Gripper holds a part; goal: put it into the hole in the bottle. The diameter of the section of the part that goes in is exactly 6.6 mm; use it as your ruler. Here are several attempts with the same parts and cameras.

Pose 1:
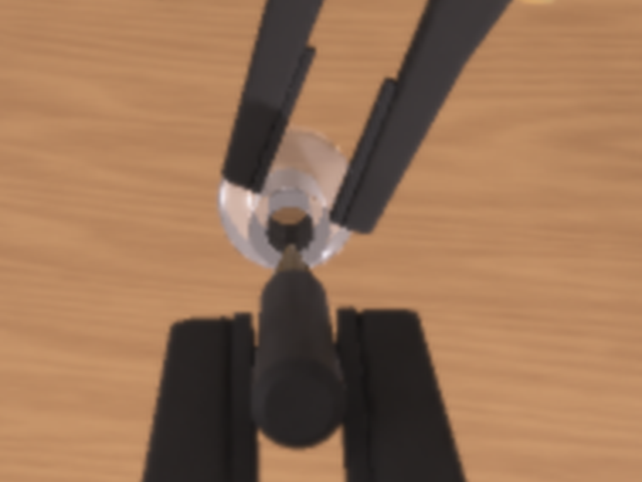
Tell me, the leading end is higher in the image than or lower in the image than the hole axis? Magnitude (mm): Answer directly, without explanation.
0.0 mm
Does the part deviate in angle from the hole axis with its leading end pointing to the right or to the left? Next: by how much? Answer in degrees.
0.0°
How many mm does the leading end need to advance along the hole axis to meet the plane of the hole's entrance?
Hard to tell when looking along the axis: about 7 to 26 mm. A look from the side would settle it.

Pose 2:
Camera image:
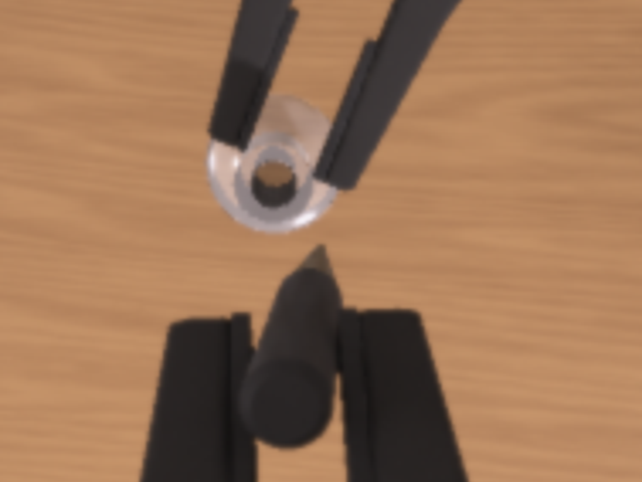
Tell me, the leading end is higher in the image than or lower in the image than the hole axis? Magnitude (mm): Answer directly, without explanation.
6.1 mm lower
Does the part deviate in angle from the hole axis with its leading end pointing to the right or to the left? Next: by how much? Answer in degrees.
3.8° right
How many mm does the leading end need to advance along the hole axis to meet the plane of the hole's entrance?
Hard to tell when looking along the axis: about 15 to 34 mm. A look from the side would settle it.

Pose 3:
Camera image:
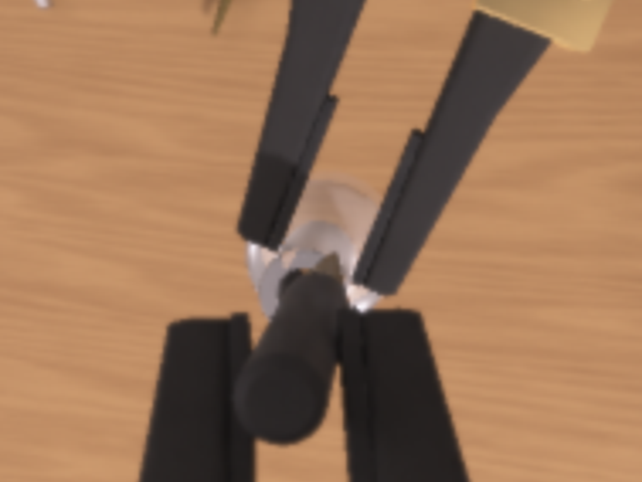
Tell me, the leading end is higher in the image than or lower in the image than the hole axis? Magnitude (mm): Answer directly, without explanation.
6.2 mm higher
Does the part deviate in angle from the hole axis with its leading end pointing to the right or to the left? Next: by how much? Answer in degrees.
0.0°
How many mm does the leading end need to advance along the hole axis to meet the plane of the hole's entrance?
Hard to tell when looking along the axis: about 0 to 13 mm. A look from the side would settle it.

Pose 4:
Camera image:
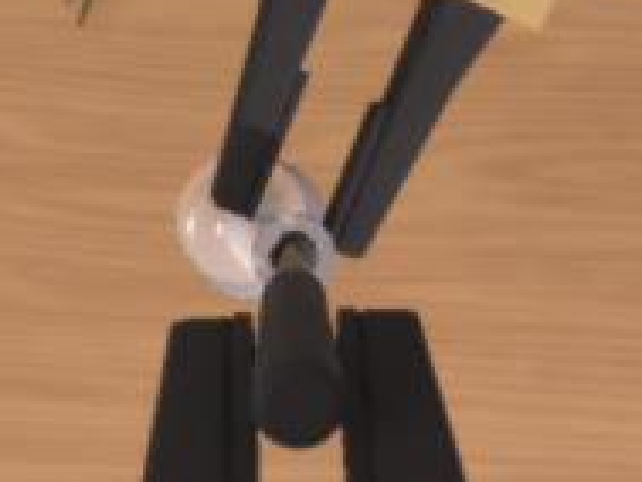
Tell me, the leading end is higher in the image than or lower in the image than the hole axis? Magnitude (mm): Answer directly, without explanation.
2.8 mm higher
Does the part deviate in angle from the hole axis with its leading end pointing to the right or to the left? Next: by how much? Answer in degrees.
9.2° right
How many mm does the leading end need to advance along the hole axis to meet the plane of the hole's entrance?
Hard to tell when looking along the axis: about 4 to 23 mm. A look from the side would settle it.
